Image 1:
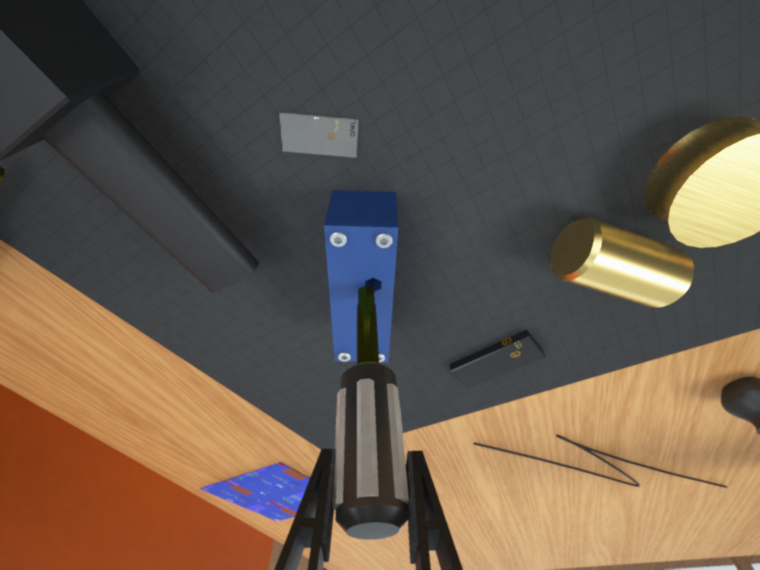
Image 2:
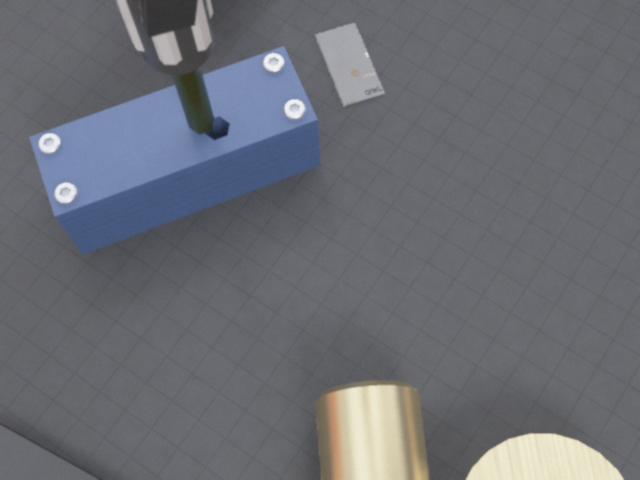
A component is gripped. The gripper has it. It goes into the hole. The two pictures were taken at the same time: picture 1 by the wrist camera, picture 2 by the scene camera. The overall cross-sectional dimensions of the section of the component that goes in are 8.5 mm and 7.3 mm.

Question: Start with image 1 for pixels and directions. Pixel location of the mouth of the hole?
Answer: (373, 284)
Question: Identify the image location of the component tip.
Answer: (366, 291)
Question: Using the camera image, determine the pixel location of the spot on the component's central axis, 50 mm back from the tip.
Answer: (368, 385)
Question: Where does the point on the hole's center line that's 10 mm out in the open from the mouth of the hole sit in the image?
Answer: (372, 299)
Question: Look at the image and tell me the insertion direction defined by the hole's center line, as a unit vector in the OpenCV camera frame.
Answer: [0.01, -0.65, 0.76]
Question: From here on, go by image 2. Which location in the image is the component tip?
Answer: (201, 123)
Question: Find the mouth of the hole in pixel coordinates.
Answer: (216, 128)
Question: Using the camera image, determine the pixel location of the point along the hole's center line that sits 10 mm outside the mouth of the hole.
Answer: (212, 111)
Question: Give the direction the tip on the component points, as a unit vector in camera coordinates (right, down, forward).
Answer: [0.01, 0.33, 0.94]
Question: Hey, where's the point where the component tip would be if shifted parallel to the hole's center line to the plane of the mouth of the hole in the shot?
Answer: (202, 124)
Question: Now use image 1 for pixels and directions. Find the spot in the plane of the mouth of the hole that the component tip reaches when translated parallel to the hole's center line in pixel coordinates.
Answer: (366, 291)
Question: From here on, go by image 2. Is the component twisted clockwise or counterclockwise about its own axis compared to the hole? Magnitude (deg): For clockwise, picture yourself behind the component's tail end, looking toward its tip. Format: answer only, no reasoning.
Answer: Counterclockwise, 0.4°
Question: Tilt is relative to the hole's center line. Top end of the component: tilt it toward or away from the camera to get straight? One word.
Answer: away
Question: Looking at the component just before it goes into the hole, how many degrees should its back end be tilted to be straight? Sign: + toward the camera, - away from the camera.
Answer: -3.1°
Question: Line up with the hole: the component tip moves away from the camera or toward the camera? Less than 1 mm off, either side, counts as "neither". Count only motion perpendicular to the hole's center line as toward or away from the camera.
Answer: Toward
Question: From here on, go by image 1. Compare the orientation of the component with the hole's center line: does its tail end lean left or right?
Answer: Right
